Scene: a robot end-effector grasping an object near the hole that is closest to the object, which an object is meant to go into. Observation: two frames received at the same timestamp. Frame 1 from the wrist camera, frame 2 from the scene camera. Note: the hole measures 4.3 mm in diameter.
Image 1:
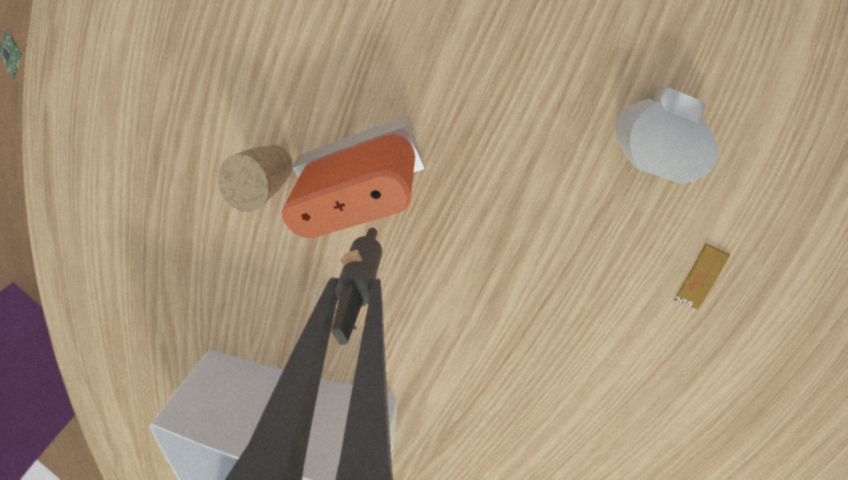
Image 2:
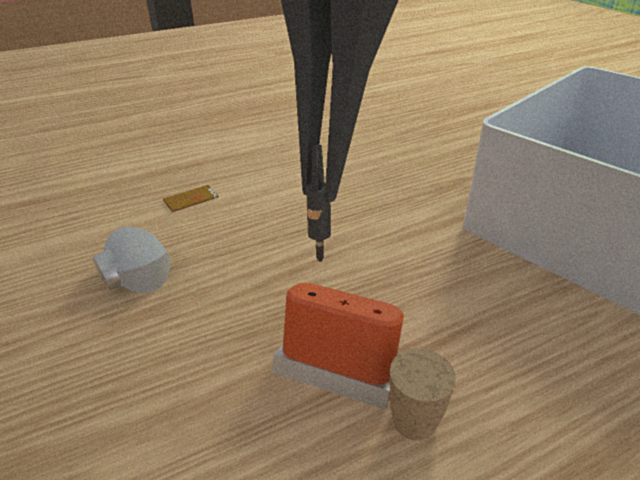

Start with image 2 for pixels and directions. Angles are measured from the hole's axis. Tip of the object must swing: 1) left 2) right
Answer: 1

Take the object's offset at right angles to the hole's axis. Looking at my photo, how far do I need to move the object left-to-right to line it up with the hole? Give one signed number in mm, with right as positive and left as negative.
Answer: -2.2 mm

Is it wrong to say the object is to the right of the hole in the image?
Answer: No

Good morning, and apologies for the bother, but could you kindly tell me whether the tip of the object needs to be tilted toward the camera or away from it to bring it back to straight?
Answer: Toward

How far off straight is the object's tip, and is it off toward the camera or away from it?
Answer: 8°, away from the camera

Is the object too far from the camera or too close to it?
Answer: Too far from the camera, by 4.0 mm.
